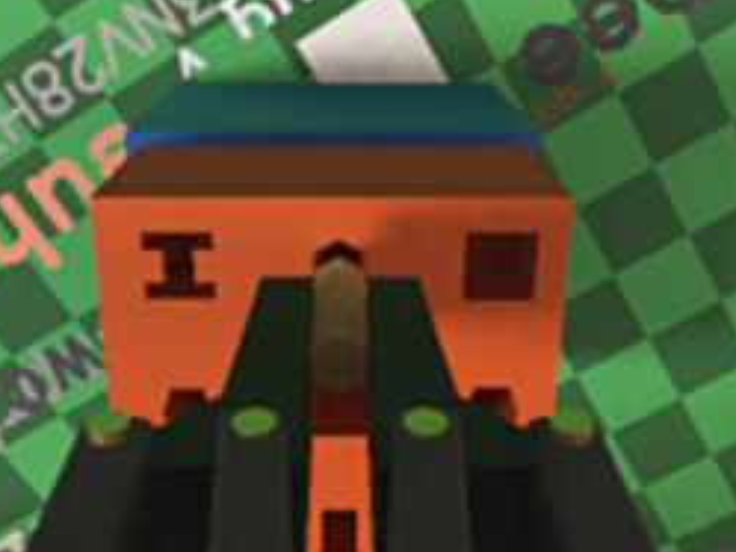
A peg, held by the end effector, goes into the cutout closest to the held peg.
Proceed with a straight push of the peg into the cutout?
Yes. It's lined up and straight, so push it straight in.
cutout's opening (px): (339, 266)
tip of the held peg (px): (339, 282)
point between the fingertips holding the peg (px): (339, 337)
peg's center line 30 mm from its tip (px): (340, 360)
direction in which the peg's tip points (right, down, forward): [0.00, -0.35, 0.94]
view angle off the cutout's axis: 20°
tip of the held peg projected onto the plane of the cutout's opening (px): (339, 268)
